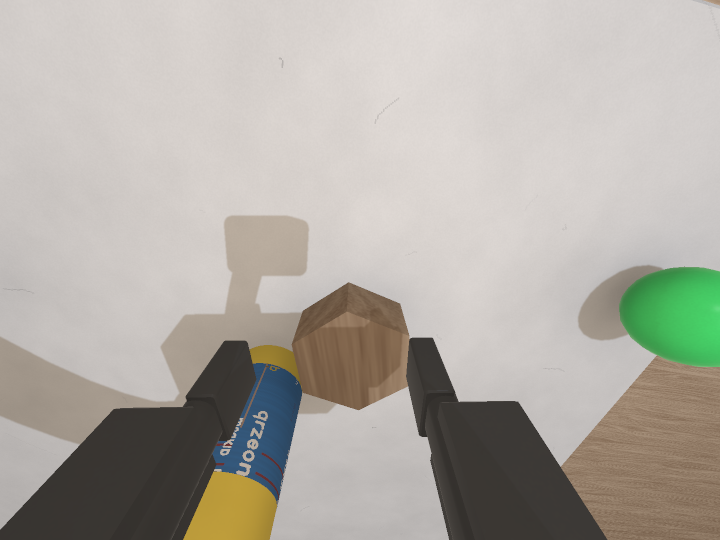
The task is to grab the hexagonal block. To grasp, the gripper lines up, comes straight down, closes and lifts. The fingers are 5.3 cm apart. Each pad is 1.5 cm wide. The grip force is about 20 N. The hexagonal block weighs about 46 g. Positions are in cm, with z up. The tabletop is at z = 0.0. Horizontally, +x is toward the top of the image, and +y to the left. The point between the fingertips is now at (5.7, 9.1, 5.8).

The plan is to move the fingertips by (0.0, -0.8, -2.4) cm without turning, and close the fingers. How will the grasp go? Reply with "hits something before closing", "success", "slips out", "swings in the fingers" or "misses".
misses

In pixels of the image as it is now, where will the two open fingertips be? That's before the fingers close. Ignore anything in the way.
(291, 319) and (415, 317)

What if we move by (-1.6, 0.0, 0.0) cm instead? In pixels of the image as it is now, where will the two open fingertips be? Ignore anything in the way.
(260, 393) and (404, 391)

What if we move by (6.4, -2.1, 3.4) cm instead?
(235, 163) and (667, 158)

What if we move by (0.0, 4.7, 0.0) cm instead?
(114, 362) and (270, 359)

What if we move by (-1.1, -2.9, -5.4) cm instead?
(344, 304) and (440, 302)
